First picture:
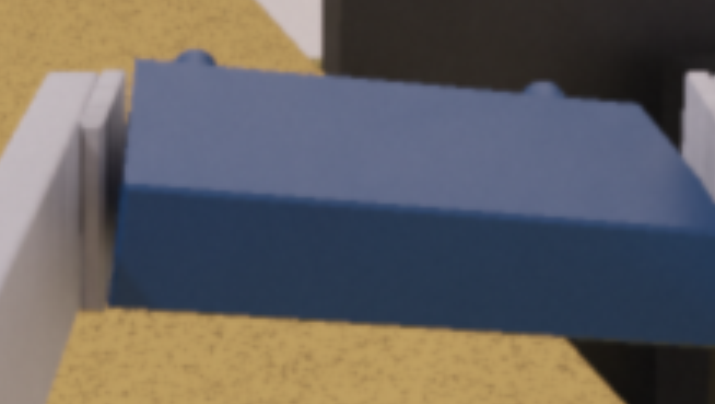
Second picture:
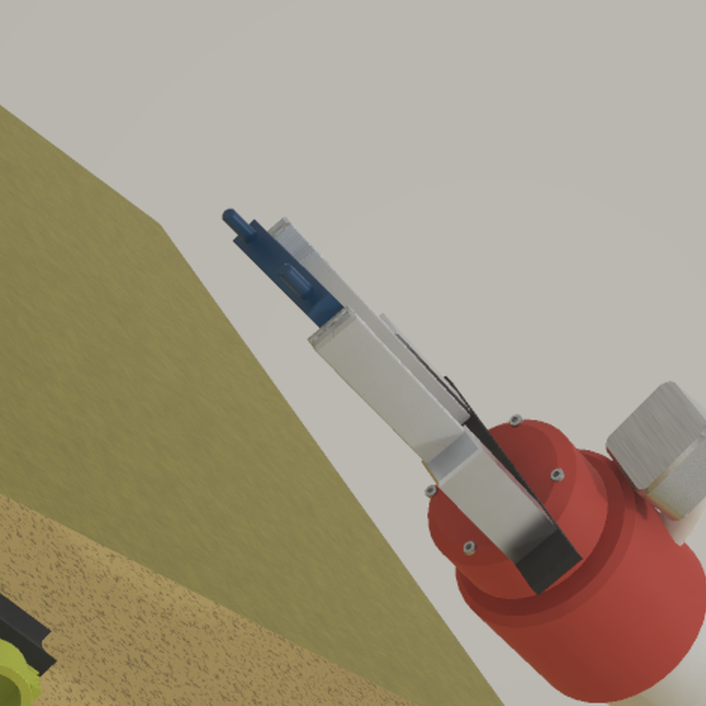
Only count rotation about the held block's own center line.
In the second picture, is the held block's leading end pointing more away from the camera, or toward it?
Toward
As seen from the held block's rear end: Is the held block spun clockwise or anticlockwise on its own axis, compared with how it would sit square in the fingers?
Clockwise
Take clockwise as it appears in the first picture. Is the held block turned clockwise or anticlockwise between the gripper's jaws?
Clockwise
